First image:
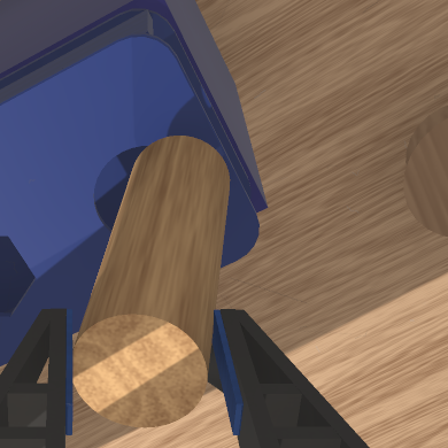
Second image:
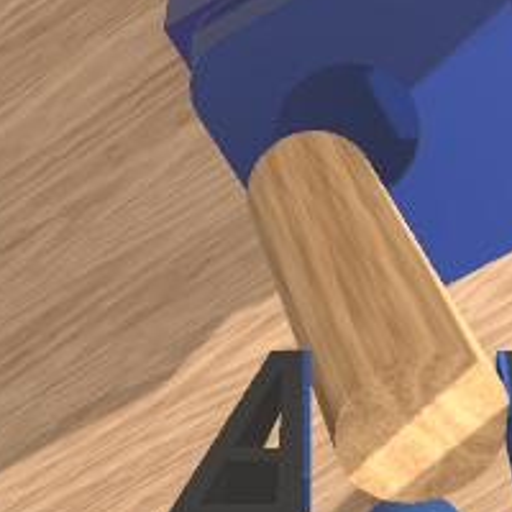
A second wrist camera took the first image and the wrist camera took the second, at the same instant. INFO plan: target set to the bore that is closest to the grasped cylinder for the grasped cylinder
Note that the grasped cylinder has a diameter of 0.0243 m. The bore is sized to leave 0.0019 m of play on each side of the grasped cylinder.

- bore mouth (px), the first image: (148, 197)
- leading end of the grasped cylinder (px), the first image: (180, 182)
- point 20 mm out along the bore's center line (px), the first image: (148, 232)
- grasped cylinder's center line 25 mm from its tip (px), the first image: (170, 228)
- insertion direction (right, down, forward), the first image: [0.04, -0.54, 0.84]
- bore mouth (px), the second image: (347, 135)
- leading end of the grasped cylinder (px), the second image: (311, 192)
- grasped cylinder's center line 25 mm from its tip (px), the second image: (338, 249)
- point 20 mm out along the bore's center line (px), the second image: (357, 176)
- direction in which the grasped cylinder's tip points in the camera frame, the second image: [-0.20, -0.51, 0.84]
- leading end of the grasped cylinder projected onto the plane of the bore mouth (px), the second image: (308, 175)
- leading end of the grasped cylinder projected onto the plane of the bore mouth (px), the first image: (178, 168)
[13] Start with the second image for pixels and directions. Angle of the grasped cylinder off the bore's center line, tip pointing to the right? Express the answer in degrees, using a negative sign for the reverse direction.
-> -7
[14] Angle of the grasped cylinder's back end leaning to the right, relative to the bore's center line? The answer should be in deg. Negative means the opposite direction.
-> 7
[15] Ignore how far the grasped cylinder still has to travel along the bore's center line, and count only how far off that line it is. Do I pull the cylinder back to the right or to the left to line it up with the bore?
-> right
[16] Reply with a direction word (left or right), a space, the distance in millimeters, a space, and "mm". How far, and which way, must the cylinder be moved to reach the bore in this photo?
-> right 9 mm
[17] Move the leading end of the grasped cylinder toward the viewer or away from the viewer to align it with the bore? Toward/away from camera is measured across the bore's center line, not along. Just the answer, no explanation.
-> toward
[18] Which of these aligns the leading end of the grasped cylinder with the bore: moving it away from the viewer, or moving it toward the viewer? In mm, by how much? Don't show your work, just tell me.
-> 7 mm toward
